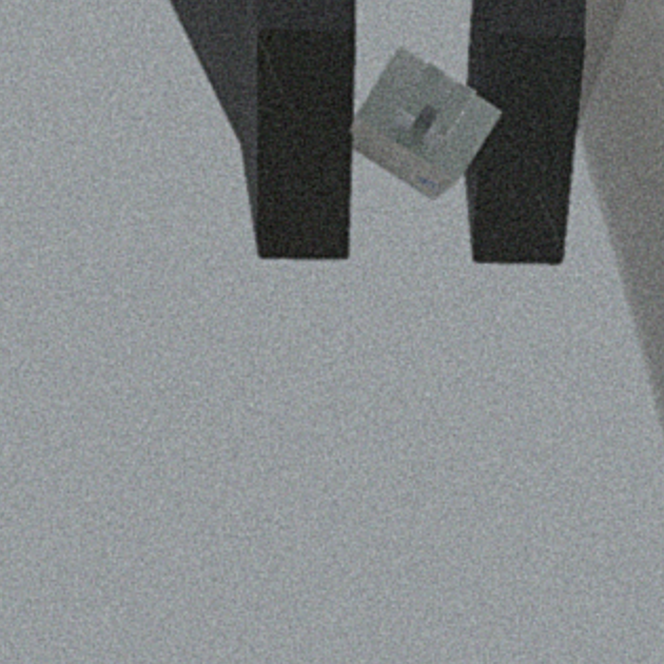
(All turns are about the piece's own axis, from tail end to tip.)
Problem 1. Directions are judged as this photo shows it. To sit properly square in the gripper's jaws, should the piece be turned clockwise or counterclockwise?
Counterclockwise
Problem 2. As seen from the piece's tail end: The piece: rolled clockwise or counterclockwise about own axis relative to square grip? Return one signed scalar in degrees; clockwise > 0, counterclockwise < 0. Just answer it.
-31
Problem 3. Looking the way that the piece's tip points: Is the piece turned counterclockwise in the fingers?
Yes
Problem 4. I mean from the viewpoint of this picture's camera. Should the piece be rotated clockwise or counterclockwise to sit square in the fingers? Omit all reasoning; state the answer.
Counterclockwise
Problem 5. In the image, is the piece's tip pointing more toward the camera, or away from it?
Toward
